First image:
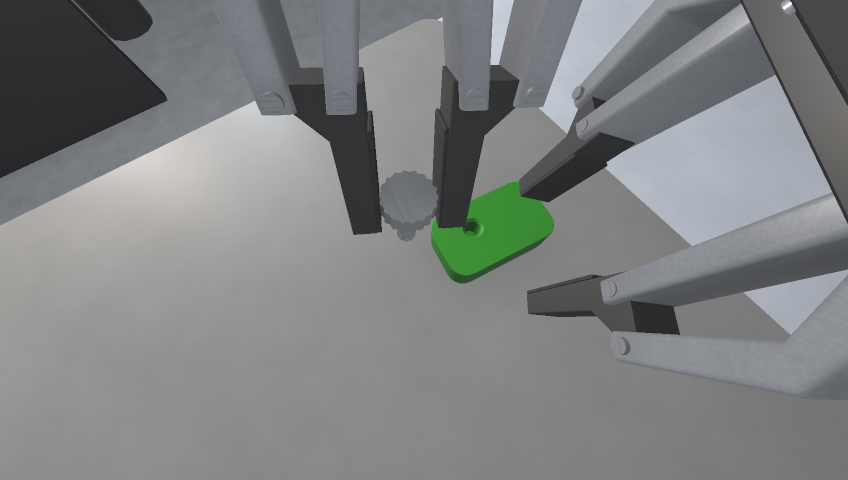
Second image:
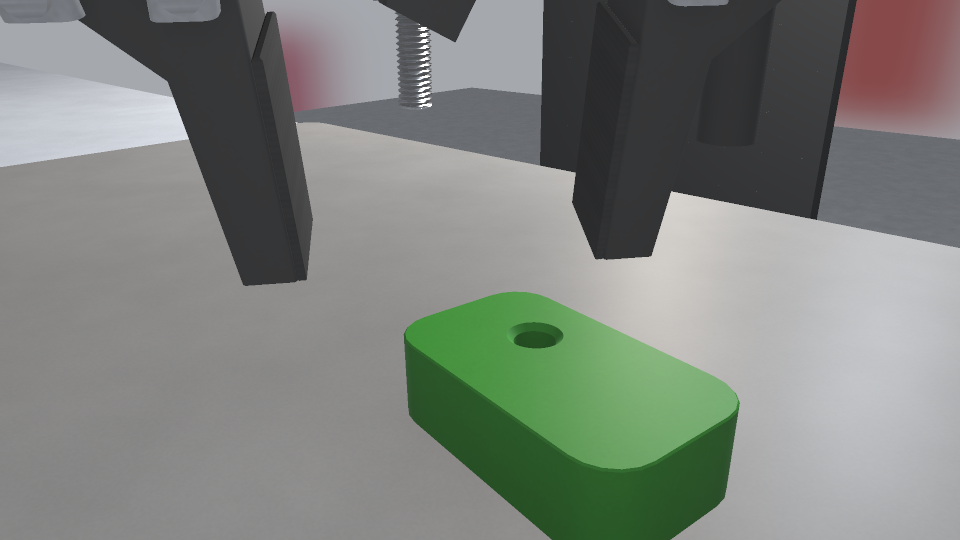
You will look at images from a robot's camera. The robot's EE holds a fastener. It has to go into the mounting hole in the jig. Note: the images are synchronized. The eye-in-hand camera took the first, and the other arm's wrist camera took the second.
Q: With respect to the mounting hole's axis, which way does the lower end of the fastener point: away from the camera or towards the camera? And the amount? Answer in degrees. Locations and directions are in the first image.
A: Towards, 1.3°
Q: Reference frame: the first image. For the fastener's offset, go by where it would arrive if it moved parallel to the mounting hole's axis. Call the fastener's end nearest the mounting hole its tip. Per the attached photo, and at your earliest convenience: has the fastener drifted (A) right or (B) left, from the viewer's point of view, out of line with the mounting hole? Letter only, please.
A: B
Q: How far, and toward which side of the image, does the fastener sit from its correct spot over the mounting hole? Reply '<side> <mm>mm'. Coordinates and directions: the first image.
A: left 31.1mm
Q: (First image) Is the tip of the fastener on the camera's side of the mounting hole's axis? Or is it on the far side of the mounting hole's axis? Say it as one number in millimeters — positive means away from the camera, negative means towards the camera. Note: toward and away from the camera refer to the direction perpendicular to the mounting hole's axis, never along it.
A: -25.3
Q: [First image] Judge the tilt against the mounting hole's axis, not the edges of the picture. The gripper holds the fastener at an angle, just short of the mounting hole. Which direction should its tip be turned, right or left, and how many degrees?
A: Right, 4.9 degrees
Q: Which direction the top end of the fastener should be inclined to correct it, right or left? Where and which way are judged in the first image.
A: It should be inclined to the left.
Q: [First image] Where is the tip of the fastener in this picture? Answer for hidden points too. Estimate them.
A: (406, 232)
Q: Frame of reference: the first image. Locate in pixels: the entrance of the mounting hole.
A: (473, 227)
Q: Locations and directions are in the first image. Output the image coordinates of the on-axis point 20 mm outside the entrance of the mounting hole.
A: (478, 212)
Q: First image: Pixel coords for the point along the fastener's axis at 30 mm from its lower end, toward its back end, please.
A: (408, 197)
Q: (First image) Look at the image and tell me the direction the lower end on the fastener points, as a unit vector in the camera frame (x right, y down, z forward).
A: [-0.07, 0.38, 0.92]
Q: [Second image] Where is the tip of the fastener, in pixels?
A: (415, 106)
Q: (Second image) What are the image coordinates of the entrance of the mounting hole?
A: (534, 334)
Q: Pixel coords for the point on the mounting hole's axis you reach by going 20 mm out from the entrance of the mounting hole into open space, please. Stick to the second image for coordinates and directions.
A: (536, 247)
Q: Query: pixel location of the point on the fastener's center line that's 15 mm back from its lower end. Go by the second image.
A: (413, 38)
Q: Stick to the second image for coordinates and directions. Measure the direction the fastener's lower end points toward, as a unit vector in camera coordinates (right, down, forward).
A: [-0.01, 0.89, 0.45]
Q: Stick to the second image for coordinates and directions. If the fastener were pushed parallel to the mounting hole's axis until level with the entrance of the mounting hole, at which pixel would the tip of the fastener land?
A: (423, 281)
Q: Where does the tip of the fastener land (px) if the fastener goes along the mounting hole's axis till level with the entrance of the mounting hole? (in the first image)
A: (411, 262)
